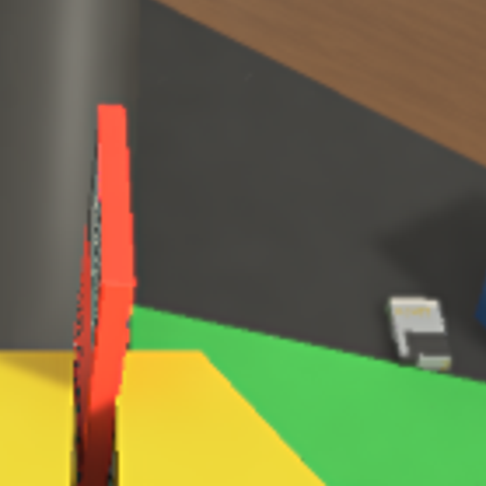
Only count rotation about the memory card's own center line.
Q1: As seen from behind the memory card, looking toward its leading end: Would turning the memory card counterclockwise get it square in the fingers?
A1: Yes
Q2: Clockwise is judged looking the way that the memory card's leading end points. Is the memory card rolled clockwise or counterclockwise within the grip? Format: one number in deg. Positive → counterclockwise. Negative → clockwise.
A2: -6
